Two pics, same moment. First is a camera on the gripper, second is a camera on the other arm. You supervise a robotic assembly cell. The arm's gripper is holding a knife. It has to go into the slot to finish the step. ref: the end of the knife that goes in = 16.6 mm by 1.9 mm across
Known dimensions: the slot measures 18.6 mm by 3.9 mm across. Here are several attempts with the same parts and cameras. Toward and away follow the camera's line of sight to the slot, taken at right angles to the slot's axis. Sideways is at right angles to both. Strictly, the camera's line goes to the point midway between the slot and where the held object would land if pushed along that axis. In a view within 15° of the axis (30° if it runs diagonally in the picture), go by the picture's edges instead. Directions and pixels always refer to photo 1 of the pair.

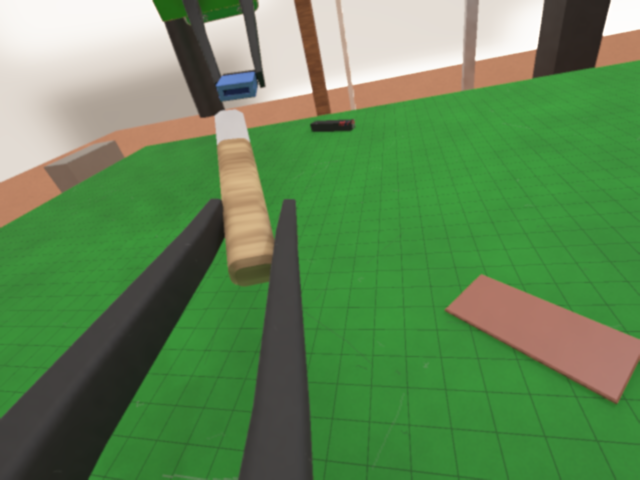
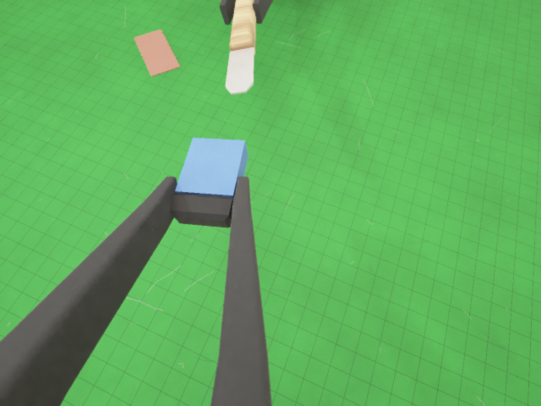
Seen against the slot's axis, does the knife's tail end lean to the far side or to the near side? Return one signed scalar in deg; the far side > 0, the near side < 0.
0.4
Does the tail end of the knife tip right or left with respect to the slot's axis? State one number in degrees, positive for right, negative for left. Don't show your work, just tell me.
11.0
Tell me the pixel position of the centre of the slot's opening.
(236, 91)

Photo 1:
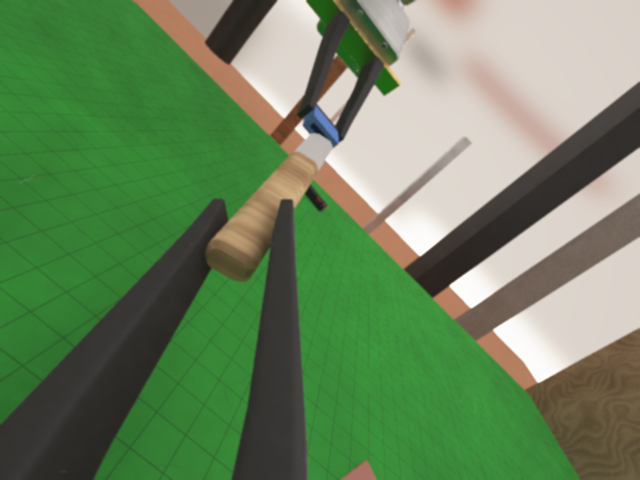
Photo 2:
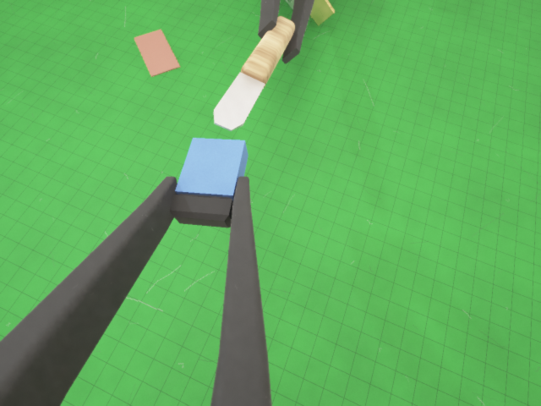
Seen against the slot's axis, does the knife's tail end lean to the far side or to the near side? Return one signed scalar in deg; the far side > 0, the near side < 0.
1.4
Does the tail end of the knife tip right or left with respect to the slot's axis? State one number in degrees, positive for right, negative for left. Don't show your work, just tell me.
-12.6
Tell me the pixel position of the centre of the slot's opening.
(320, 135)
